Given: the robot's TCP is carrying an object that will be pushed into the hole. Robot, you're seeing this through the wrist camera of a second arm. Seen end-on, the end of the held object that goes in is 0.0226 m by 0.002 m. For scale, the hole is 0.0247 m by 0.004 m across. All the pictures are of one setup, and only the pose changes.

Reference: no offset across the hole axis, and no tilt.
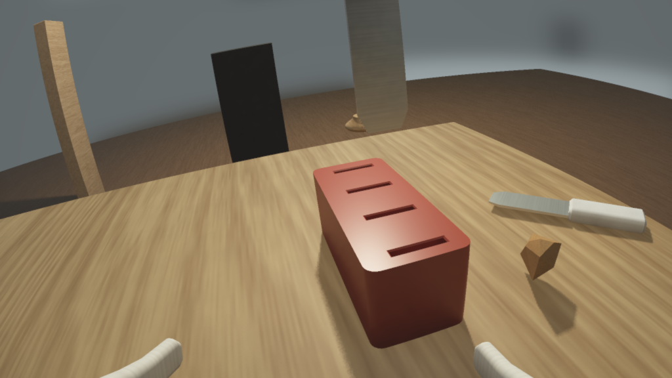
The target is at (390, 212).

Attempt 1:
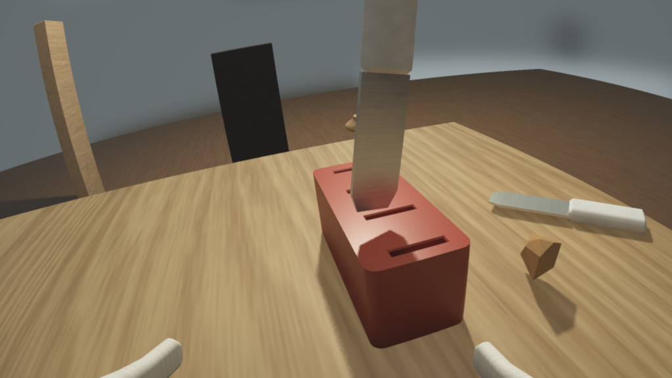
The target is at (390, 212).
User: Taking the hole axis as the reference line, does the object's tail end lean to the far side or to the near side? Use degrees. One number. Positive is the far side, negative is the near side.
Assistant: 4

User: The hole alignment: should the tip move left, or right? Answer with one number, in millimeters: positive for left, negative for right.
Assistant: -8.0

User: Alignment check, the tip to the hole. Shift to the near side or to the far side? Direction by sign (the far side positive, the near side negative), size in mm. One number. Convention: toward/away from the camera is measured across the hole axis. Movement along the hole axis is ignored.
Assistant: 12.1

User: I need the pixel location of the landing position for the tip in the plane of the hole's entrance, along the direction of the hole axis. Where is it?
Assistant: (374, 226)

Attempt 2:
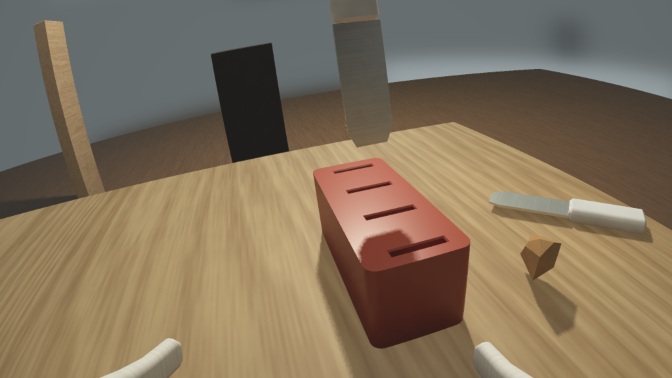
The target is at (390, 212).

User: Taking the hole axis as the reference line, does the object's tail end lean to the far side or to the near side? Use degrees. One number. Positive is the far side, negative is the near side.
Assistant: 3

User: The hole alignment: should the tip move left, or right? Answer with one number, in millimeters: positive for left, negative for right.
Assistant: -6.3

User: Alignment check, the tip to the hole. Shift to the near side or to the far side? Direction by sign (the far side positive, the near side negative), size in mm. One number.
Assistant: -15.3

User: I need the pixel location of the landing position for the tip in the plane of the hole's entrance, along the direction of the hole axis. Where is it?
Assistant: (376, 199)

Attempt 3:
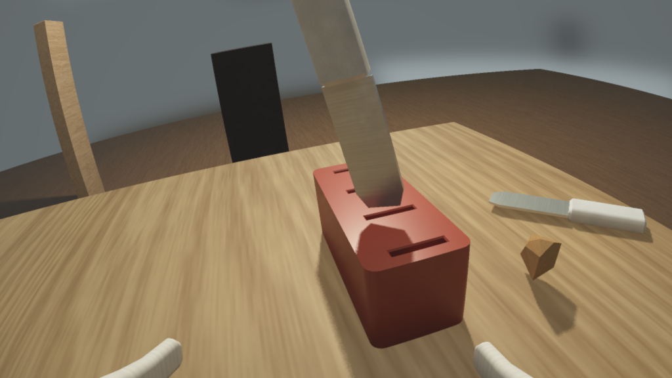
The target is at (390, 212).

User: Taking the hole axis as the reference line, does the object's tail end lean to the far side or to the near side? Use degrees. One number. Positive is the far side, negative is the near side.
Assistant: -1

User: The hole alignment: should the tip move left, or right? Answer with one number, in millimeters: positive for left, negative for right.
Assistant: -2.7

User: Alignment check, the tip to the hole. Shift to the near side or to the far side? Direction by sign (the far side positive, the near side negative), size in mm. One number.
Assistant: 6.1

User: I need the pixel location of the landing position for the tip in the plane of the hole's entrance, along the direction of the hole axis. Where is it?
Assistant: (385, 218)

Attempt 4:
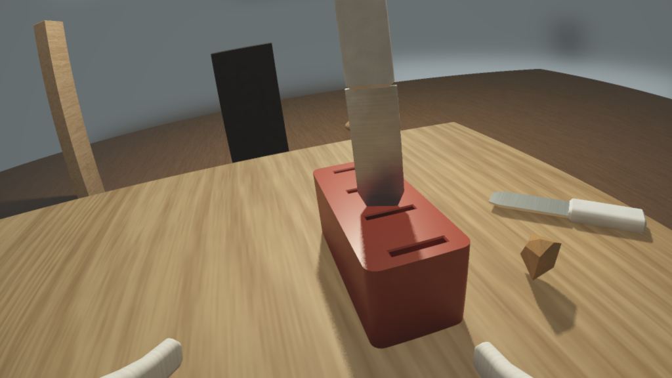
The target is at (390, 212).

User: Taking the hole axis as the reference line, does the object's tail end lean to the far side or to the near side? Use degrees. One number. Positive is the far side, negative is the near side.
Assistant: -2

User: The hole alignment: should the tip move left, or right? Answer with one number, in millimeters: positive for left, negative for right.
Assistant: -3.7

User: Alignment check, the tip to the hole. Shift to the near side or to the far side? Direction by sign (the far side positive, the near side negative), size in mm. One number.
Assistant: -7.1

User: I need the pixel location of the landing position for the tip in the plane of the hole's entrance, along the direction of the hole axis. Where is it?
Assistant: (382, 206)

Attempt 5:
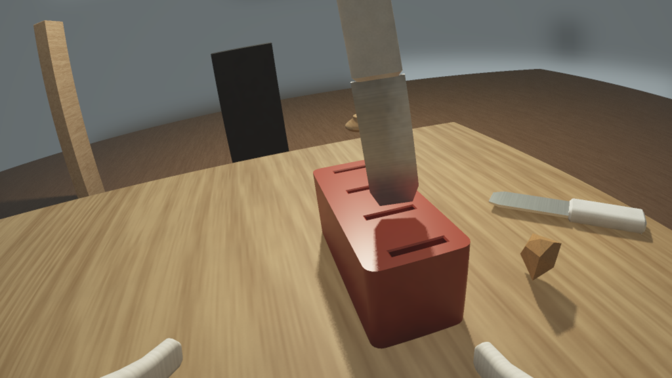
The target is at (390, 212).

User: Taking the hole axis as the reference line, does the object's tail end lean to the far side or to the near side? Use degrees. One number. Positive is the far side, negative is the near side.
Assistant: -2

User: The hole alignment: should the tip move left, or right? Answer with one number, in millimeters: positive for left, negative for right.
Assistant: 3.0

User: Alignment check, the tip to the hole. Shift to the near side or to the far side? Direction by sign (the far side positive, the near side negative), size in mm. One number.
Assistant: 1.0

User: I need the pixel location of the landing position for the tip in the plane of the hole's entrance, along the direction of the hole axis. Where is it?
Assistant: (396, 212)

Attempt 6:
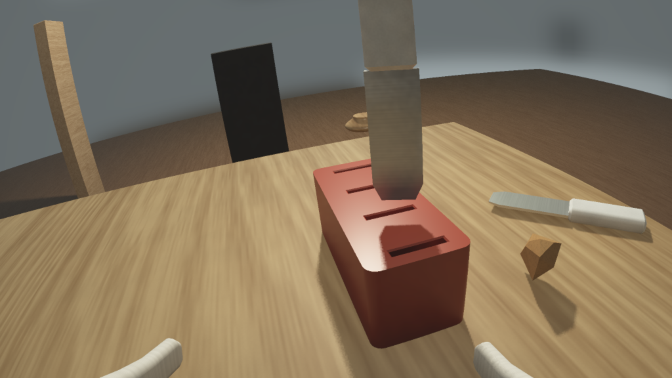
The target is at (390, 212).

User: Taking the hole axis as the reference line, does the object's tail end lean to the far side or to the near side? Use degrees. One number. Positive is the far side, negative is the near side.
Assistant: -1

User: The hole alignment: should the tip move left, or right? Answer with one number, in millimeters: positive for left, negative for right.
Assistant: 4.2

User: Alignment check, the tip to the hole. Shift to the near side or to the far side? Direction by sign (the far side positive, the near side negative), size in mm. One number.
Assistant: 3.6

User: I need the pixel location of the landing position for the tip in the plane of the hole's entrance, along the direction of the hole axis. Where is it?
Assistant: (399, 215)

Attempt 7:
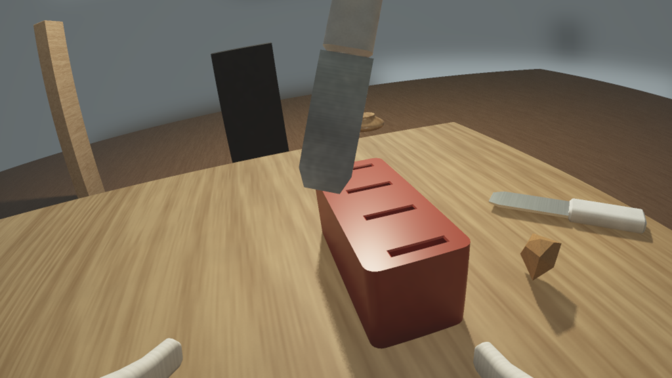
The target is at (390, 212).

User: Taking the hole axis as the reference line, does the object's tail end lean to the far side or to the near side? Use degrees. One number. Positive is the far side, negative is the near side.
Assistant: 15

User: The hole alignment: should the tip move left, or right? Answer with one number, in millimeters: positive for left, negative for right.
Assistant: -29.6

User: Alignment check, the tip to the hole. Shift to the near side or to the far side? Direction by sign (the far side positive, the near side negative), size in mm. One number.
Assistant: 11.8

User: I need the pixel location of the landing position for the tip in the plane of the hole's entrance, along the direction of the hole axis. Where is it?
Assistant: (327, 231)
